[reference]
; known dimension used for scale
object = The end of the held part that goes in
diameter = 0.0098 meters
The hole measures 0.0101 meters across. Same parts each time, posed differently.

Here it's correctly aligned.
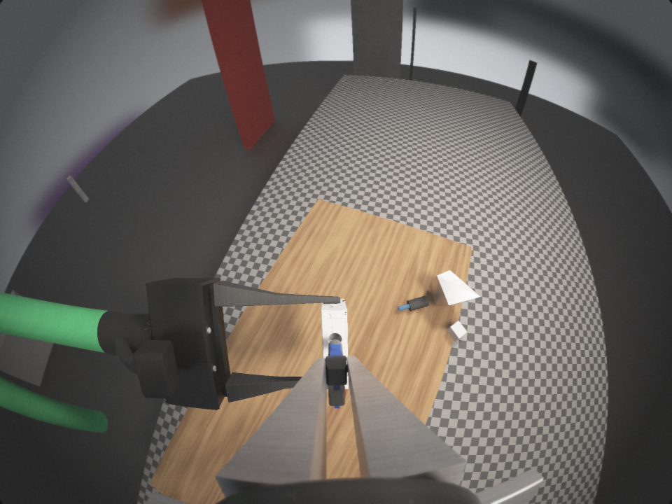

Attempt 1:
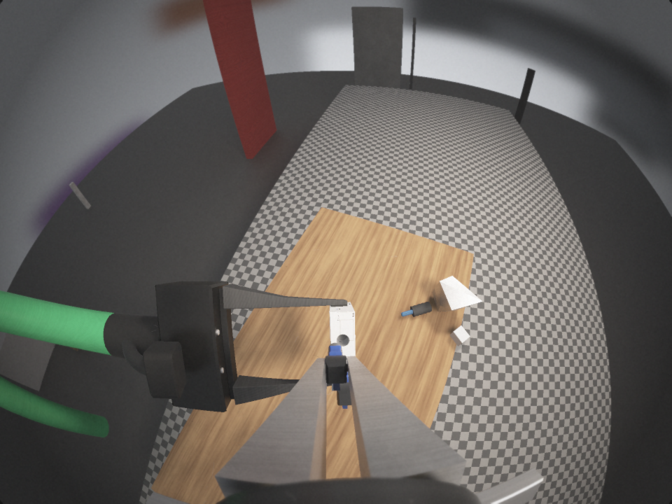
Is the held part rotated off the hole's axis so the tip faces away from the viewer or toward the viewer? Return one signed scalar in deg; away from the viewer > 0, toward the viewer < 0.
2
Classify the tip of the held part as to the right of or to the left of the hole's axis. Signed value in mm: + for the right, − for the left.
-6
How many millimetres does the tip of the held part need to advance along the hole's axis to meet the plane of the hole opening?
Hard to tell at this size: probably 14 to 36 mm. A closer look would help.

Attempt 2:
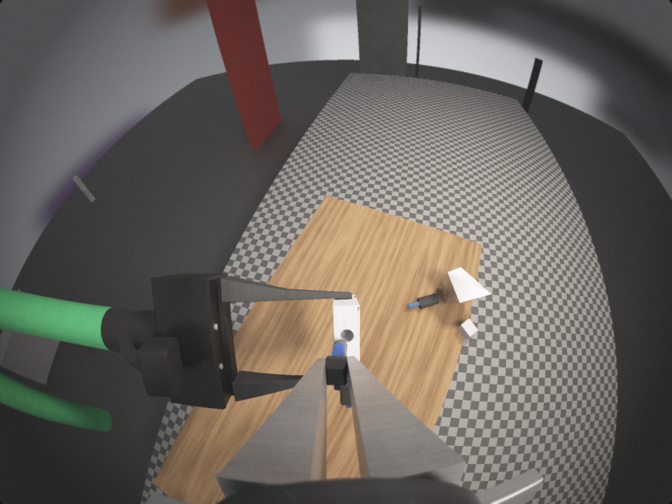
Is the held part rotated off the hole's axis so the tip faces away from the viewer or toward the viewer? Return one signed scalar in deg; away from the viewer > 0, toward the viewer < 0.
0
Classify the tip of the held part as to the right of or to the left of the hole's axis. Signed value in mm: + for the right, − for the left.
-5
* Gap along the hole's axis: 8 mm

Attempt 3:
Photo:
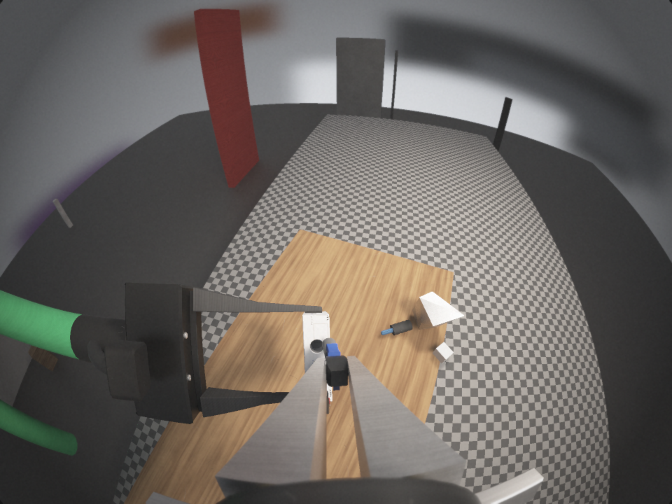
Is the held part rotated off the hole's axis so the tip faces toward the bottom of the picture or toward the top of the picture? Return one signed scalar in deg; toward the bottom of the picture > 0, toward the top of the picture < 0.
-13
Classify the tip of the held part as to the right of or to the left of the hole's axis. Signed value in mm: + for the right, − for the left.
8
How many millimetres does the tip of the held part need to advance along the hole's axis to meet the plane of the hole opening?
Hard to tell from nearly end-on: probably 2 to 22 mm. A side view would settle it.

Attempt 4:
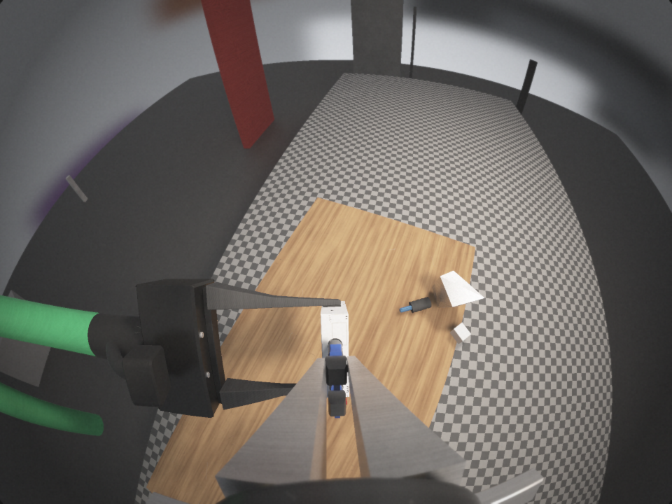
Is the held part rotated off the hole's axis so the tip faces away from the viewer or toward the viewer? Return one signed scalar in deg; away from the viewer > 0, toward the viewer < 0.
0
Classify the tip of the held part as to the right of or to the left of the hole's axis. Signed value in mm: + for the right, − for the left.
0
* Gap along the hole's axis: 1 mm

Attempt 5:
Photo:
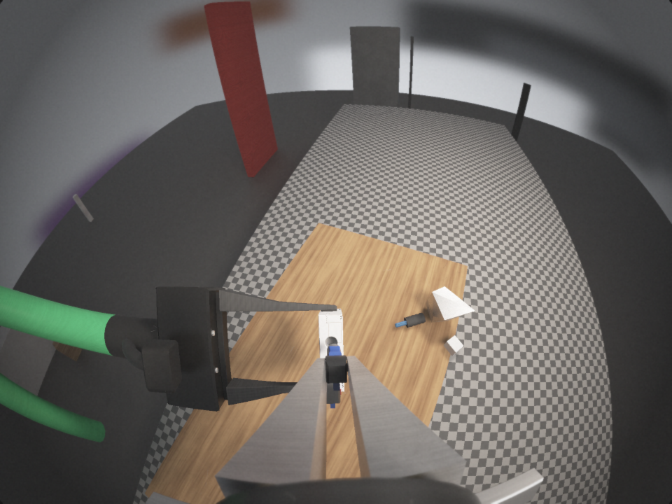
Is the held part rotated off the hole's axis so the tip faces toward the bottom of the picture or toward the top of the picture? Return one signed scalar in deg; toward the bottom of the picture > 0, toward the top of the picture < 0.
-1
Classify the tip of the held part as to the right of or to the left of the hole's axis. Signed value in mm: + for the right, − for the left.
2
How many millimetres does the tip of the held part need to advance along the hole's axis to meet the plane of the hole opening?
Hard to tell from nearly end-on: probably 23 to 45 mm. A side view would settle it.
